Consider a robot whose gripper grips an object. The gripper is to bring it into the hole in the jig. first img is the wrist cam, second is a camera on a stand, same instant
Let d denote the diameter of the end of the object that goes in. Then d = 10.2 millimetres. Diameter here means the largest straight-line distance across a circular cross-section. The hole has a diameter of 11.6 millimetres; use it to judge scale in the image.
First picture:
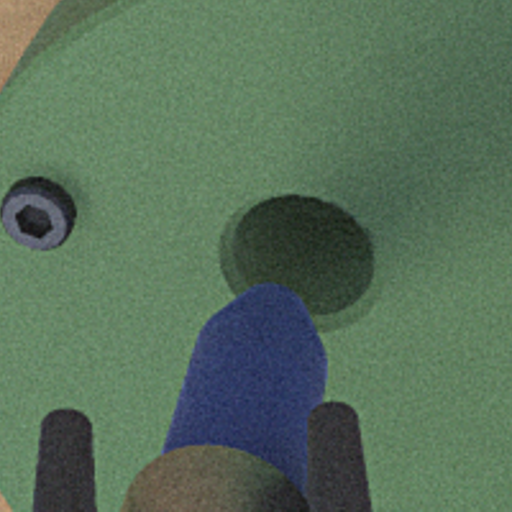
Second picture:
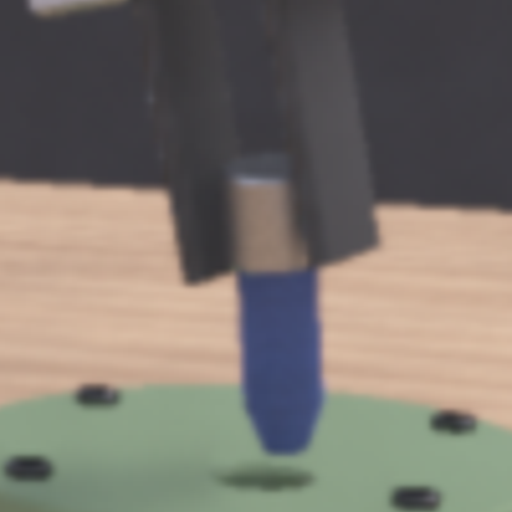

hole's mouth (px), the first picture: [300, 263]
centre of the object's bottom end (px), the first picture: [271, 316]
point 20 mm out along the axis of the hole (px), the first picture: [253, 447]
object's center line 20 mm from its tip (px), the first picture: [231, 483]
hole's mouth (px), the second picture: [262, 477]
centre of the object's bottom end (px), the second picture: [285, 448]
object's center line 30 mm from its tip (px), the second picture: [274, 215]
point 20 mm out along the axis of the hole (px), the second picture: [269, 319]
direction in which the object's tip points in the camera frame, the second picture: [0.07, 0.93, 0.36]
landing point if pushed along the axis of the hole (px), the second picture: [284, 474]
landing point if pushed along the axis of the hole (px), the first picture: [279, 288]
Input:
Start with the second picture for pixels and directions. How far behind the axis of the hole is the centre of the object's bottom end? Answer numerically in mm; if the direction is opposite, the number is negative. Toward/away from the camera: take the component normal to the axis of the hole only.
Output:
1.7
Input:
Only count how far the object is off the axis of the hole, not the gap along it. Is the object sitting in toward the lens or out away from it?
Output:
out
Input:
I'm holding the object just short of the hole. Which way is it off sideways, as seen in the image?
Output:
Right.
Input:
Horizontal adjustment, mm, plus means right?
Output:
-2.7 mm
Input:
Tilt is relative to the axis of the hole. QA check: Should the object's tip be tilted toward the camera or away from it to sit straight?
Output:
The tip should be tilted 5° toward the camera.
